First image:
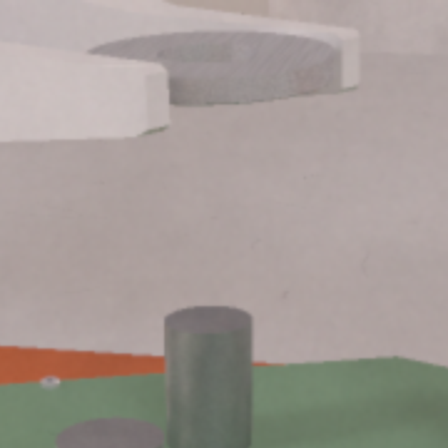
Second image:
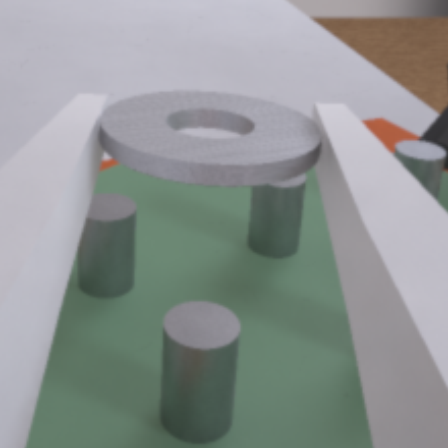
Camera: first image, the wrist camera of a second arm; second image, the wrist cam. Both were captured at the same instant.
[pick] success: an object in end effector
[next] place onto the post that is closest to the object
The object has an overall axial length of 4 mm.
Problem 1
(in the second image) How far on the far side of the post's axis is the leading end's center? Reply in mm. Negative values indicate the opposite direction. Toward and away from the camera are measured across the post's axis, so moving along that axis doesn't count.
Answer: 0
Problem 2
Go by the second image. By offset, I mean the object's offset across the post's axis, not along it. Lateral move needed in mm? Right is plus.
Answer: 1 mm
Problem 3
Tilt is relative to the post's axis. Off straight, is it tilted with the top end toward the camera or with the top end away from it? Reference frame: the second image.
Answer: Top away
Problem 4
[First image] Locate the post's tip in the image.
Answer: [208, 319]
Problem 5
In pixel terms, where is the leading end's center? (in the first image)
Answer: [208, 78]
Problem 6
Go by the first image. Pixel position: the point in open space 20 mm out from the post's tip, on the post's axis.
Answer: [206, 217]
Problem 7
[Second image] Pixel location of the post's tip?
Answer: [201, 323]
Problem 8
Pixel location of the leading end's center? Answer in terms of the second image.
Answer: [208, 142]
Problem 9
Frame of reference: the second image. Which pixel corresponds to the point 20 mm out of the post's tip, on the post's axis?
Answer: [206, 247]
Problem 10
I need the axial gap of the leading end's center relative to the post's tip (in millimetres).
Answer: 45
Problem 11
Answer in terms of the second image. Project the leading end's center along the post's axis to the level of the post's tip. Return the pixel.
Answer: [197, 323]
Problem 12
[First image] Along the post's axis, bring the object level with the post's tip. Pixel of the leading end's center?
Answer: [210, 318]
